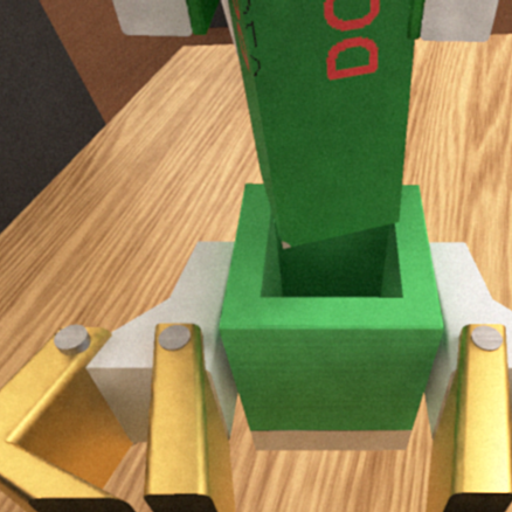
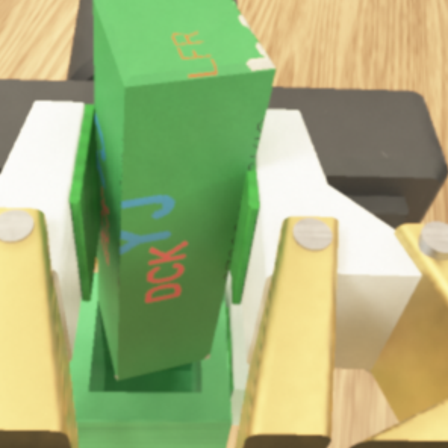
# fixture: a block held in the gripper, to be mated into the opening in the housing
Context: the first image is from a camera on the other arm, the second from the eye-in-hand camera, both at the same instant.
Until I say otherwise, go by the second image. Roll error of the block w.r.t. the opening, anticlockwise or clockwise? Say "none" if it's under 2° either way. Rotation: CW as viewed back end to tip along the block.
Anticlockwise

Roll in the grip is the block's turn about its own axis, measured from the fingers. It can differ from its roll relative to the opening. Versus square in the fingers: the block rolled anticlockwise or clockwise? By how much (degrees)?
Anticlockwise, 17°

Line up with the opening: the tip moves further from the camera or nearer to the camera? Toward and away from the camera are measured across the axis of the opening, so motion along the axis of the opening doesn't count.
Further

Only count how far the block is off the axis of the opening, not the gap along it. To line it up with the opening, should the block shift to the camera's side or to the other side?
the other side

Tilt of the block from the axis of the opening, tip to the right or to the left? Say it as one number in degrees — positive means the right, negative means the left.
-2

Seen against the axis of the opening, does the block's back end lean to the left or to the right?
Right

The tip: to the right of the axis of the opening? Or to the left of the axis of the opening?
Right

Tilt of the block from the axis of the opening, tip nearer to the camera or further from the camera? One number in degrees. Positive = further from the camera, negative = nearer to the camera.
0

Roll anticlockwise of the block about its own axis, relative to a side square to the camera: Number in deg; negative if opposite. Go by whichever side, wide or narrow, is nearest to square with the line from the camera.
+19

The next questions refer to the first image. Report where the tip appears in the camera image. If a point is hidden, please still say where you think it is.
(326, 200)

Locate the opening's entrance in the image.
(332, 245)

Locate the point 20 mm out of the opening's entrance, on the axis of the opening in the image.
(332, 144)

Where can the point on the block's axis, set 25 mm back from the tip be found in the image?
(316, 42)

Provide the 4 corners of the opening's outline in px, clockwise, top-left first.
(271, 201), (392, 202), (403, 297), (260, 297)

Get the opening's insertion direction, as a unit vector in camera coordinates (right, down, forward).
[-0.02, 0.64, 0.77]

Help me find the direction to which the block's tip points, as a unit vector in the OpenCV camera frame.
[0.02, 0.63, 0.77]

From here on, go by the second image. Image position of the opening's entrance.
(147, 340)

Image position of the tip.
(151, 329)

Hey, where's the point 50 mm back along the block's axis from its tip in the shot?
(169, 145)

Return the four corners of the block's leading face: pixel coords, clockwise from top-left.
(102, 303), (179, 287), (203, 357), (120, 377)

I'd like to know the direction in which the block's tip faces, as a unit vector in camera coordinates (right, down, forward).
[-0.09, 0.71, 0.70]

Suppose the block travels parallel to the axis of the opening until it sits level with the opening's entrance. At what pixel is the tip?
(151, 349)

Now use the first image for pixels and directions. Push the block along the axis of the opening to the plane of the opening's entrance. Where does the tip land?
(326, 236)
